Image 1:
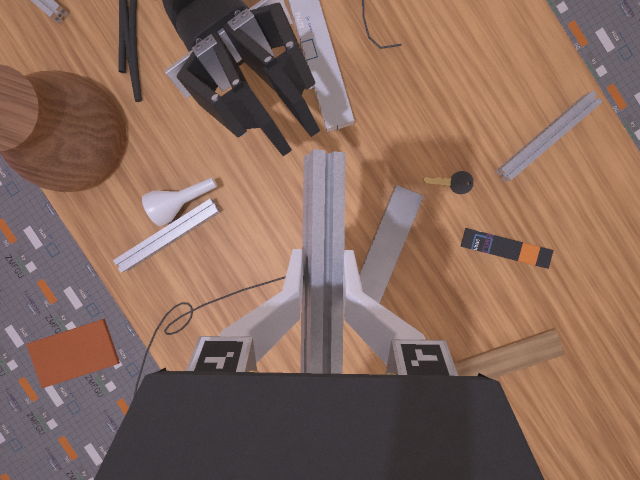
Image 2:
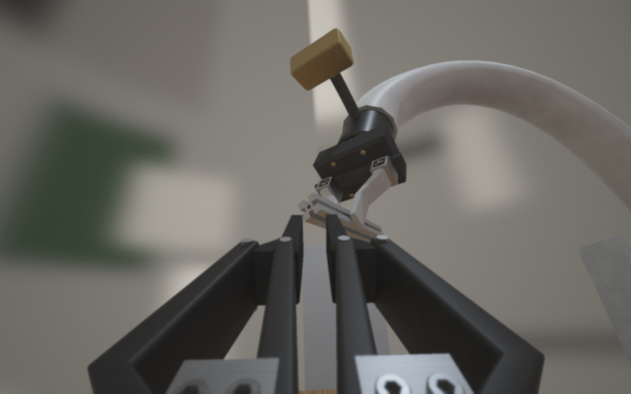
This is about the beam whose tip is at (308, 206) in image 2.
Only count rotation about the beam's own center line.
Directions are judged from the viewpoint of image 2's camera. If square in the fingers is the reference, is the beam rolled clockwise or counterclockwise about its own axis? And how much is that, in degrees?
19 degrees counterclockwise
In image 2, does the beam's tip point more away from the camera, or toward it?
toward
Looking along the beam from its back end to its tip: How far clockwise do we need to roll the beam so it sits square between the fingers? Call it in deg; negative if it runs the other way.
-19
